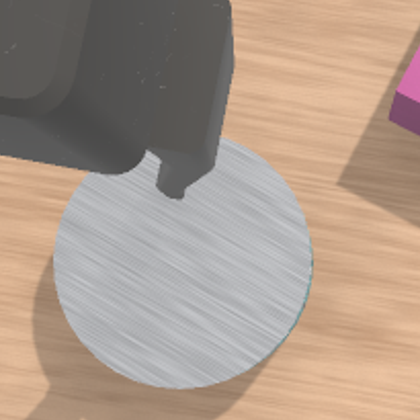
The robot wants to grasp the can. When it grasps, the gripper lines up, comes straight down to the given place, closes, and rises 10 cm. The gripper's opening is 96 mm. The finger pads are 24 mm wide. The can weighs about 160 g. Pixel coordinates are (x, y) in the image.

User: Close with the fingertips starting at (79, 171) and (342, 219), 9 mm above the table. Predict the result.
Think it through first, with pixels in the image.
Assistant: Way in: clear.
The fingers overlap it by 26 mm from their tips.
Width at the pads: 79 mm
Once gripped, the pads press on it about 15° from head-on.
Weight: about 160 g
Center of mass: (189, 261), 25 mm horizontally from the middle of where it's gripped
The pads can hold that.
Answer: It's held firmly, and lifts cleanly.
